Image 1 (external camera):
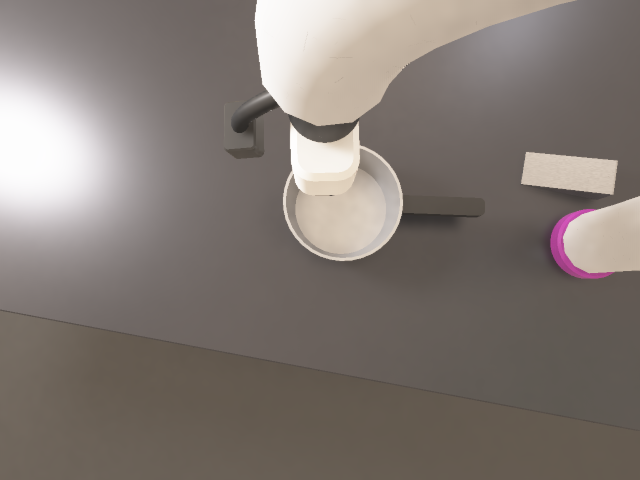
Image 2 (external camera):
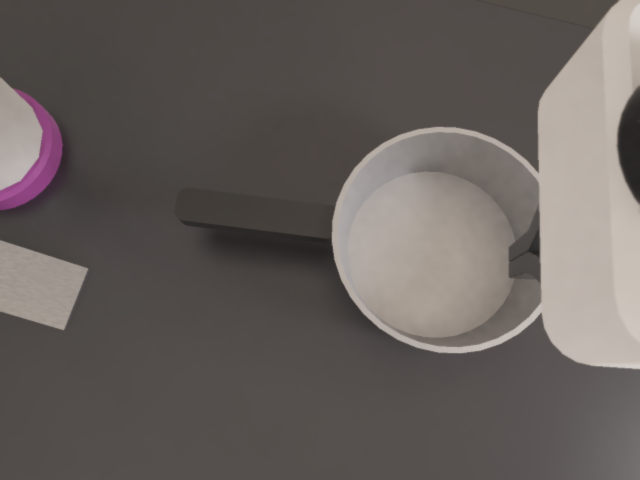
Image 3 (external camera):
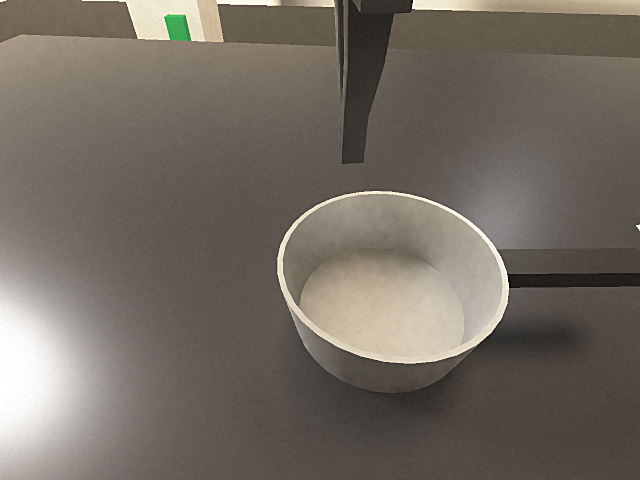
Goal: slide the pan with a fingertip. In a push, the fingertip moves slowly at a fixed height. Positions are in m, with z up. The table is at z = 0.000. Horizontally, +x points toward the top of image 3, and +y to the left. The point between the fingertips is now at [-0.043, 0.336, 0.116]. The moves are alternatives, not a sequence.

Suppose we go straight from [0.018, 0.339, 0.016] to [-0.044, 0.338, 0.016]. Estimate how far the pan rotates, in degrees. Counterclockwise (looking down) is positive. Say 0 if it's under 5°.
20

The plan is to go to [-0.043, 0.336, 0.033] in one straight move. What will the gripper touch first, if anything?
Nothing

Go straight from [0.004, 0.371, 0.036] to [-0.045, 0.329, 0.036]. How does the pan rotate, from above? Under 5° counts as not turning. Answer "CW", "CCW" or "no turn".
no turn
